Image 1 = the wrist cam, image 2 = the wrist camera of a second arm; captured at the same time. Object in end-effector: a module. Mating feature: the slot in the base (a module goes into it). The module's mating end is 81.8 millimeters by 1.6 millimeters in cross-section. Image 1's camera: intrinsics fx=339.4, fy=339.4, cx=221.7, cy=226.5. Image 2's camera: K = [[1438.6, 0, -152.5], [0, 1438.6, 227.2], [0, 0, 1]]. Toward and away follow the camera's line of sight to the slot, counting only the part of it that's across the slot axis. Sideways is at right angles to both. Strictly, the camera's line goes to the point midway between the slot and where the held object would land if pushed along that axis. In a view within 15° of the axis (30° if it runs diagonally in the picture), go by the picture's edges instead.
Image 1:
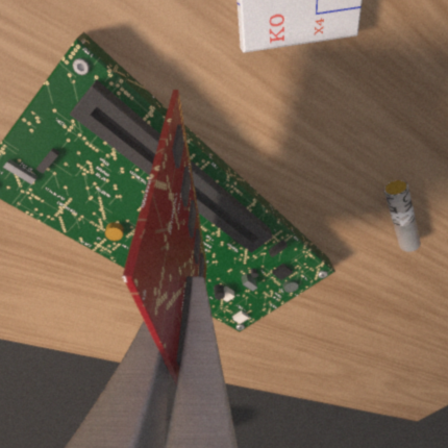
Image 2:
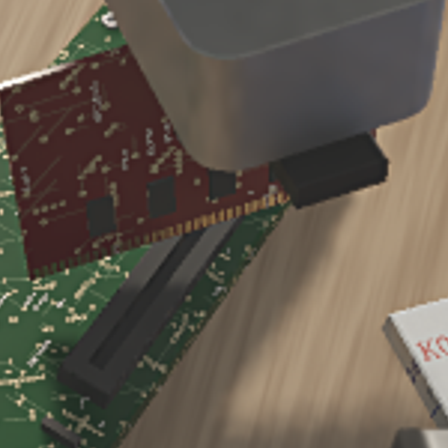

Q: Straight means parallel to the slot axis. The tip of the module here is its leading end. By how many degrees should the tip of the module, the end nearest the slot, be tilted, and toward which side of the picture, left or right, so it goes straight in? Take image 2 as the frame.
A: 12° to the left
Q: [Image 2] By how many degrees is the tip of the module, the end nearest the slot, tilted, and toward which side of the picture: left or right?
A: 12° to the right
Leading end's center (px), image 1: (194, 197)
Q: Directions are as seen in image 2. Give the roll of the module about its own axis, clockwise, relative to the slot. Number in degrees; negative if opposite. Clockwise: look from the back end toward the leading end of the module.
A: +39
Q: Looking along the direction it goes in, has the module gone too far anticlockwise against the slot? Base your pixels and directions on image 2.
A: No
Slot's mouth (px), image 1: (188, 186)
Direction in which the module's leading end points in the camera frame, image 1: [0.03, -0.74, 0.67]
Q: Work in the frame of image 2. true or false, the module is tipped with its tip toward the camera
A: true
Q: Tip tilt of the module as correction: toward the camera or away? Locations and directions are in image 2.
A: As correction, the tip should be tilted 2° away from the camera.
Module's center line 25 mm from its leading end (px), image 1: (187, 250)
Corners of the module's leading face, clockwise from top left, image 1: (174, 95), (179, 95), (206, 260), (203, 260)
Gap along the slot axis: 8 mm
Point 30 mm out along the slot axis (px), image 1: (191, 236)
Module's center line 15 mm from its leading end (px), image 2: (198, 183)
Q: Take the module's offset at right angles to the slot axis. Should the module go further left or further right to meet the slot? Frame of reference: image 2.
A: left
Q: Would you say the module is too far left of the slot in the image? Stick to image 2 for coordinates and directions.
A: No
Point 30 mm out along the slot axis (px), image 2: (213, 163)
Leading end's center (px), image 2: (199, 226)
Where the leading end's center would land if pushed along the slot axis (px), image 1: (193, 185)
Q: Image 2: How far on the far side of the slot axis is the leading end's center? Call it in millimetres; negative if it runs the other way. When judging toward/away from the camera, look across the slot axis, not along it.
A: -2
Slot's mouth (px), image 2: (190, 238)
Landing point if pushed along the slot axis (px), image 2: (193, 245)
